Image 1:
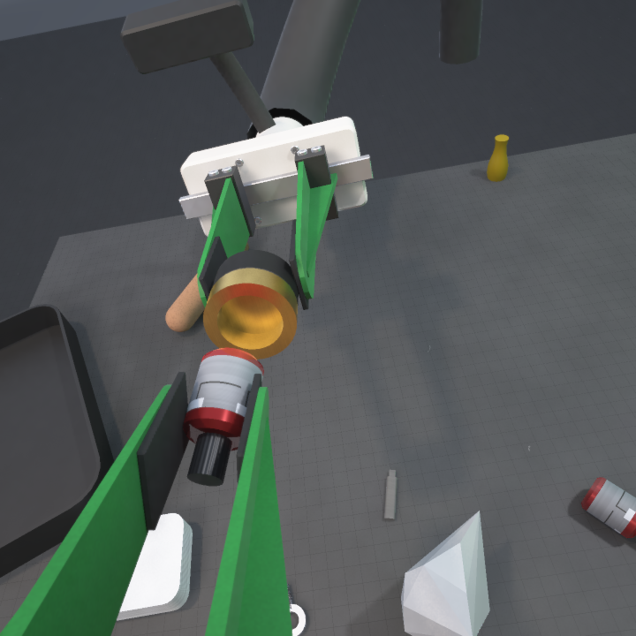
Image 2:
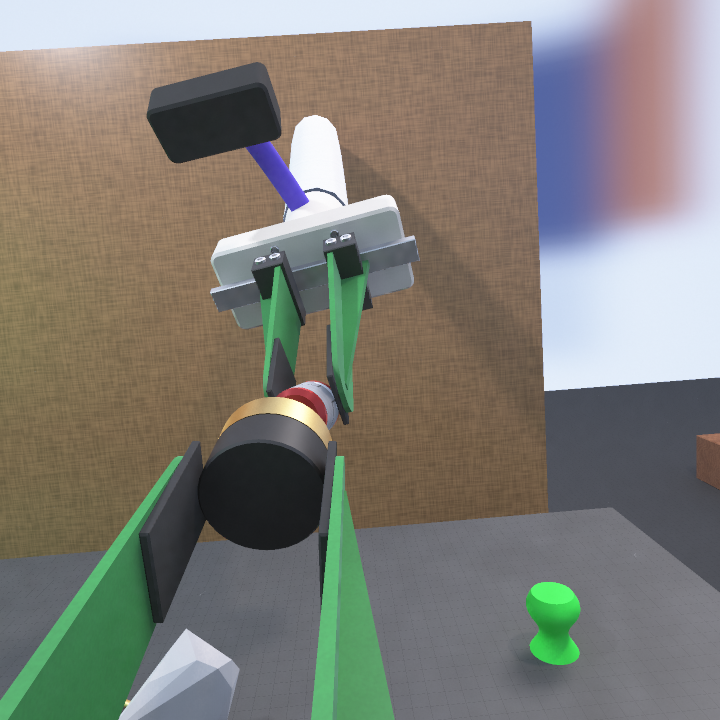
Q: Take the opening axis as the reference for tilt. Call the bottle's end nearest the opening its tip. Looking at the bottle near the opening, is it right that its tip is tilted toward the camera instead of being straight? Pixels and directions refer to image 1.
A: Yes
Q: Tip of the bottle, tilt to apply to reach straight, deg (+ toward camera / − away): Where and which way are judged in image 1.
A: -19°
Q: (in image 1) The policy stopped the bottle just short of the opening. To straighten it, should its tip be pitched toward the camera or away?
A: Its tip should be pitched away from the camera.
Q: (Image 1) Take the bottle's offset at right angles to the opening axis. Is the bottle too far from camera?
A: Yes
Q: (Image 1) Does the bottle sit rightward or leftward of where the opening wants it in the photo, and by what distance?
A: Leftward, 2.7 mm
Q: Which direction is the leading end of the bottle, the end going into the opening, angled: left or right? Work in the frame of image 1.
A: right
